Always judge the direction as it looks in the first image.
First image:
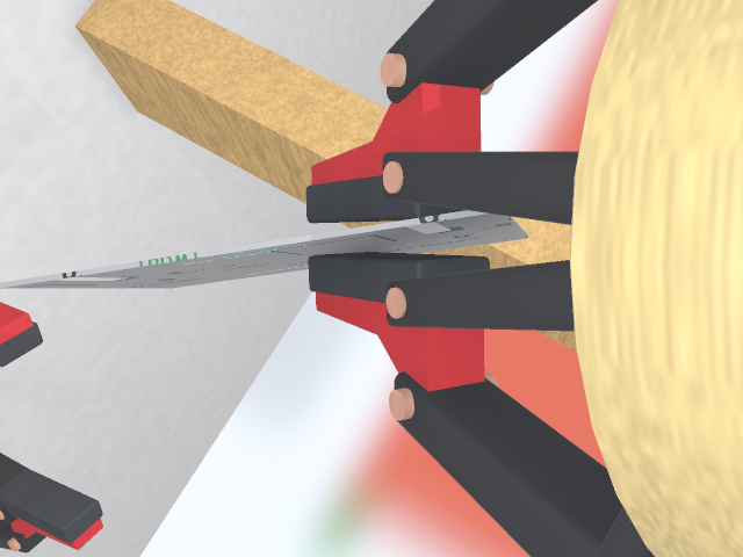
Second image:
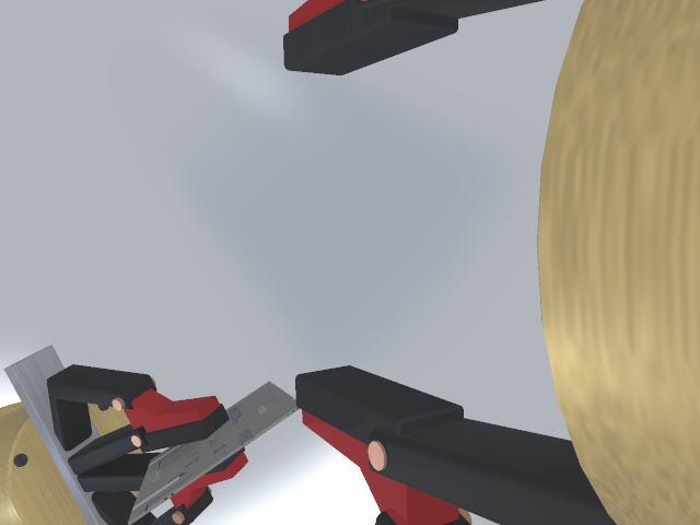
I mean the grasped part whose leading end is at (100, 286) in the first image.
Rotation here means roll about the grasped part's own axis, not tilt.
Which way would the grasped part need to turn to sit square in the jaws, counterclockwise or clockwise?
counterclockwise

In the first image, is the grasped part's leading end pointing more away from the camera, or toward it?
away

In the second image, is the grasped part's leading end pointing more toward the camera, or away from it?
toward
